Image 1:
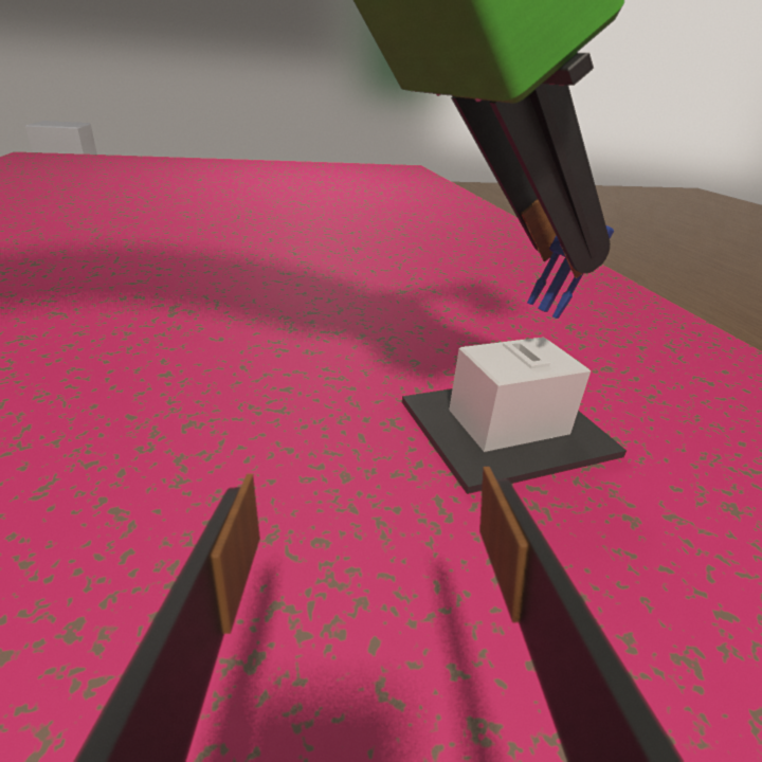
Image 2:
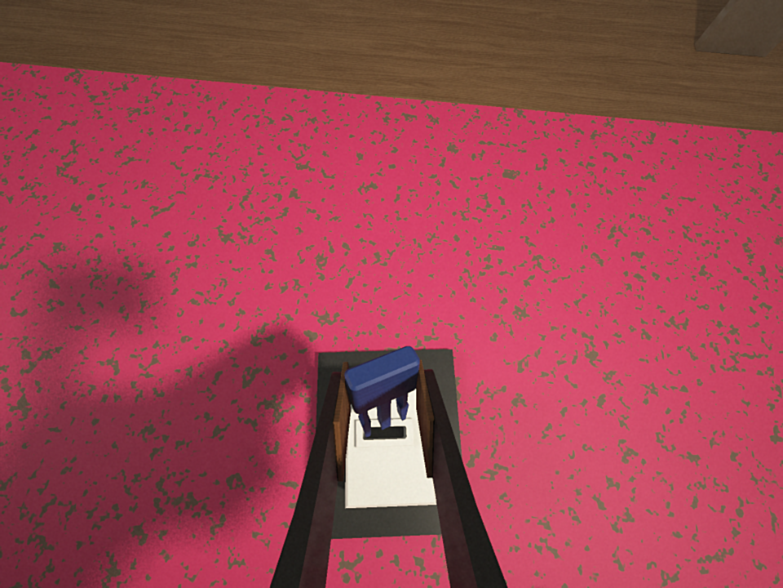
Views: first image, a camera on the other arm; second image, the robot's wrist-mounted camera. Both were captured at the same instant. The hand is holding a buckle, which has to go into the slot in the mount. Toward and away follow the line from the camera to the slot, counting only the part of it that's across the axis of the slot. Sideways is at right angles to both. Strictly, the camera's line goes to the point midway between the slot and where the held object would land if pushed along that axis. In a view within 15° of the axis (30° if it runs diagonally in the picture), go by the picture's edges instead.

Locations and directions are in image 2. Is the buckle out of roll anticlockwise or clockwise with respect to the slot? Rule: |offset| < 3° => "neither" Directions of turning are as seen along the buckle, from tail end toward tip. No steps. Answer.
anticlockwise
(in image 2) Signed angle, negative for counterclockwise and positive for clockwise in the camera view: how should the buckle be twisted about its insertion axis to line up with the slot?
23°
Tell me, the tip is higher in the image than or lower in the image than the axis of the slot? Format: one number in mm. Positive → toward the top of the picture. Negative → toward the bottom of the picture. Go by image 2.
4
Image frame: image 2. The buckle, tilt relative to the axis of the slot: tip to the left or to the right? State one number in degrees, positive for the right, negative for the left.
1
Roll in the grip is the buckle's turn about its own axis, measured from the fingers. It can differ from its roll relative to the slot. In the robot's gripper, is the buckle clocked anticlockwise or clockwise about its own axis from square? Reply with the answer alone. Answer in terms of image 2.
anticlockwise
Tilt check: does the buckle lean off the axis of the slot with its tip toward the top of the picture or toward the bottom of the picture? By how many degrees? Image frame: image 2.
down, 19°
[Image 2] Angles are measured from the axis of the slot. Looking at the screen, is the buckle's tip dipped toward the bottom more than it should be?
Yes
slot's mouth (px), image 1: [526, 351]
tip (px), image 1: [542, 310]
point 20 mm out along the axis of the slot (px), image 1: [533, 319]
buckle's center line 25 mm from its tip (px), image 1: [565, 268]
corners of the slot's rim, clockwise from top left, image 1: [511, 344], [519, 342], [542, 360], [532, 361]
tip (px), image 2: [384, 422]
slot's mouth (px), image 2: [384, 432]
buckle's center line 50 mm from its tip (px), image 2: [382, 367]
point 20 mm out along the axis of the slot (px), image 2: [384, 433]
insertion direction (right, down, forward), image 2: [-0.02, 0.34, 0.94]
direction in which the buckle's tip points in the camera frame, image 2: [-0.01, 0.63, 0.78]
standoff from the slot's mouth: 25 mm
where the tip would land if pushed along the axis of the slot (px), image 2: [384, 423]
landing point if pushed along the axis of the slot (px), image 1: [532, 350]
